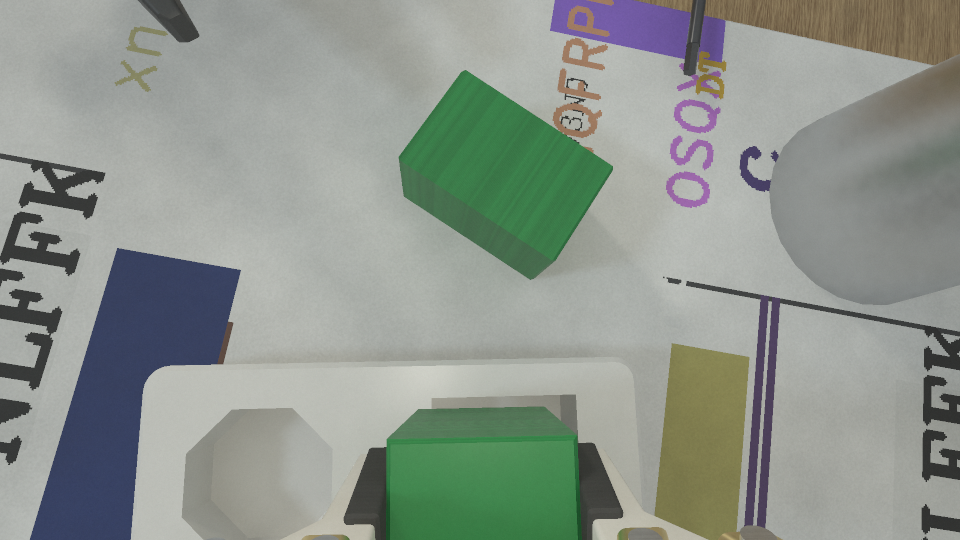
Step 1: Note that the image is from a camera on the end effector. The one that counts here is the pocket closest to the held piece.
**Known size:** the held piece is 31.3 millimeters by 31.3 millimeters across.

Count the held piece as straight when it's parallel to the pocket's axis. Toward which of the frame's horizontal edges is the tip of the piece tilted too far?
Toward the top edge

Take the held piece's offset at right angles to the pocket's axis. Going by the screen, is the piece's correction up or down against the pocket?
The correction is down on the screen.

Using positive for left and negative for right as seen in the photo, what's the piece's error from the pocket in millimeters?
+6.8 mm

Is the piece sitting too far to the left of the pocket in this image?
Yes

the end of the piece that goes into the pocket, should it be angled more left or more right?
left

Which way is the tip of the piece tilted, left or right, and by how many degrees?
Right, 5 degrees

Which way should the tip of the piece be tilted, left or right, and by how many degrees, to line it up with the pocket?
Left, 5 degrees
